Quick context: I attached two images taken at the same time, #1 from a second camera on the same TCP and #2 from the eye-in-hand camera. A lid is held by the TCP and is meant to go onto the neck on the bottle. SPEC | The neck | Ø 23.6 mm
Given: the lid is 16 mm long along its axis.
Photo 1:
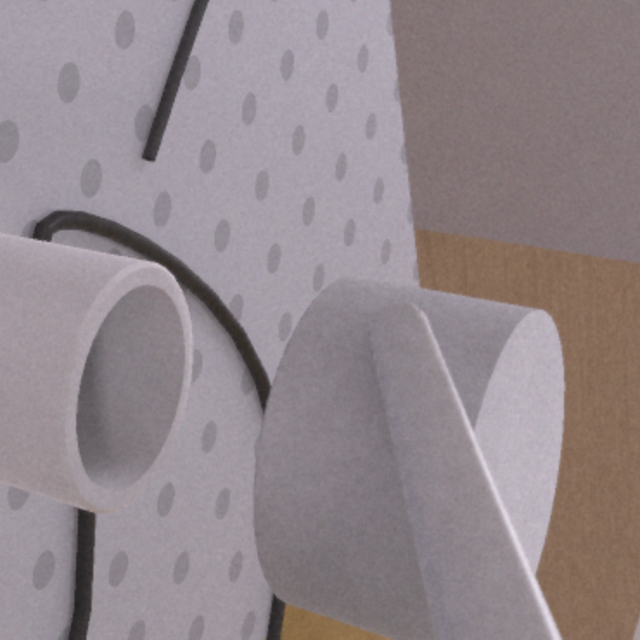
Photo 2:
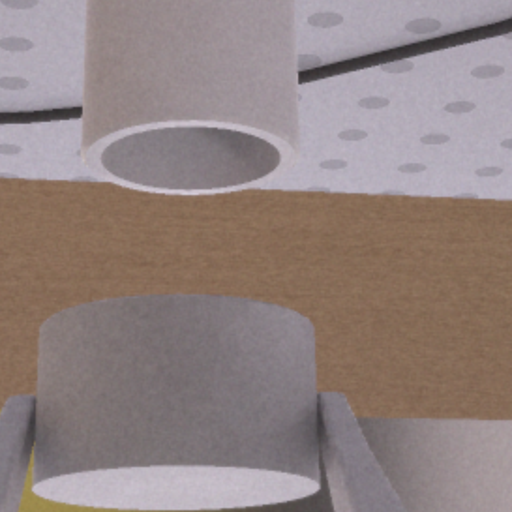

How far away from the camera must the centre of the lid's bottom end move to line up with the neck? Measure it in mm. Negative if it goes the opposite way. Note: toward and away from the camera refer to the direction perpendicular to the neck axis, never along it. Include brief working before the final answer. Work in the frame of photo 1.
Photo 1: leading end at (325, 437), neck at (133, 387)
Photo 2: leading end at (177, 330), neck at (190, 159)
Let g be the gap along the axis, d the offset away from photo 1's camera, and s the offset downward in photo 1
s ≈ 0.1 mm
In photo 1 it looks 16.9 mm out along the axis: 0.88 g + 0.48 d = 16.9
In photo 2 it looks -1.4 mm across the axis (right is positive): -0.81 d - 0.58 s = -1.4
Solving: g = 18.3 mm, d = 1.7 mm
=> -1.7
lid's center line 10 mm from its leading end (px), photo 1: (440, 466)
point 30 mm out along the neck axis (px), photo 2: (190, 444)
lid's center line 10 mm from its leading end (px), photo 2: (176, 428)
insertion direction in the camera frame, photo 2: [-0.01, -0.90, 0.43]
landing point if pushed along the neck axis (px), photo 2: (177, 163)
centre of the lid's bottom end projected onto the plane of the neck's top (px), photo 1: (141, 390)
